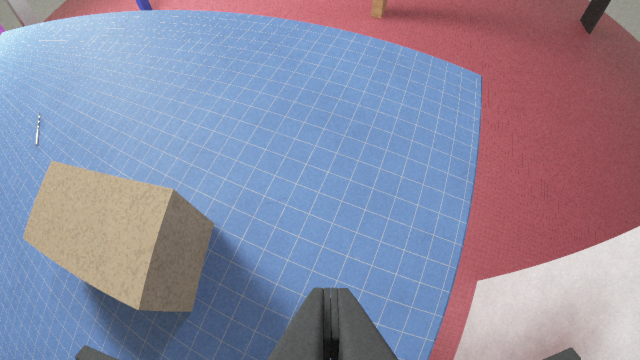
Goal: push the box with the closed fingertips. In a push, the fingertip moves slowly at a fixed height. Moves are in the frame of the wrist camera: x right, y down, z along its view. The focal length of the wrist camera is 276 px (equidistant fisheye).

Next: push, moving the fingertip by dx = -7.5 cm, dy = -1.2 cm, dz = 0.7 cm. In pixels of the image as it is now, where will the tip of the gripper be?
[147, 250]

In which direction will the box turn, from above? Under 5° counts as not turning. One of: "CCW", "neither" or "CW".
neither

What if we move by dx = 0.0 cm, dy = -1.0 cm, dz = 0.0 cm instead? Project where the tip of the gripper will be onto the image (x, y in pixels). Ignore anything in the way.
[330, 273]

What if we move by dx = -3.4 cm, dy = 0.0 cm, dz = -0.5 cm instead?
[230, 302]

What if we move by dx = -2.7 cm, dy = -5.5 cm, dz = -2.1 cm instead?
[228, 127]

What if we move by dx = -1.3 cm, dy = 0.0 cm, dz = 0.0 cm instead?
[292, 299]

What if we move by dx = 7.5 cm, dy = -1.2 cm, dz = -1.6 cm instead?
[542, 262]
